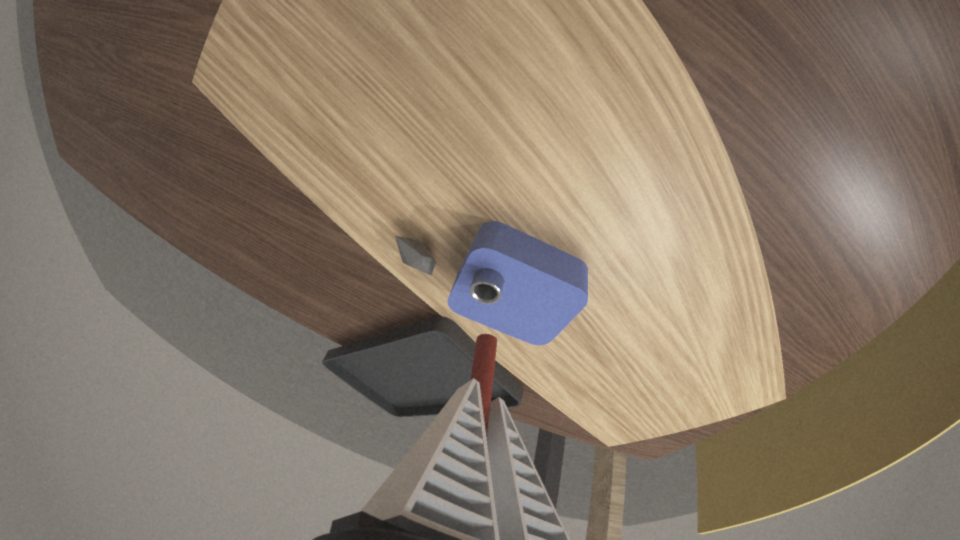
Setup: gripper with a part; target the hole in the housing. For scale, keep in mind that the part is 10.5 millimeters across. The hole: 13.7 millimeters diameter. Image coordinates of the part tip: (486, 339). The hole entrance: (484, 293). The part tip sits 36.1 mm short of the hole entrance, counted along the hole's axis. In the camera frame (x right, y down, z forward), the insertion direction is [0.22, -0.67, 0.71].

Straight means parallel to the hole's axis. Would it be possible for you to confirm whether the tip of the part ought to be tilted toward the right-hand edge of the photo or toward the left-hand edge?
It ought to be tilted toward the right-hand edge.
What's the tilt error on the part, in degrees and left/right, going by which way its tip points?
6° left
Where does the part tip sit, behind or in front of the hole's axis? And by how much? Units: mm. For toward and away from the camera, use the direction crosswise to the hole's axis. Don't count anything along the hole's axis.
7.1 mm in front
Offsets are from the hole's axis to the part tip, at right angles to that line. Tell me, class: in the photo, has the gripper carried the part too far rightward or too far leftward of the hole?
It has carried it too far rightward.
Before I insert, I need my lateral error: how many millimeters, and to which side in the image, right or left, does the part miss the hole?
7.6 mm, right
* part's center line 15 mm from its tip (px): (483, 365)
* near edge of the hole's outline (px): (486, 285)
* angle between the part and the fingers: 20°
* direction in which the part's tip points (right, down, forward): [0.12, -0.70, 0.70]
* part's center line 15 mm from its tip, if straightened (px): (480, 364)
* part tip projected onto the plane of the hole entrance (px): (499, 288)
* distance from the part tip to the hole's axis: 10.4 mm
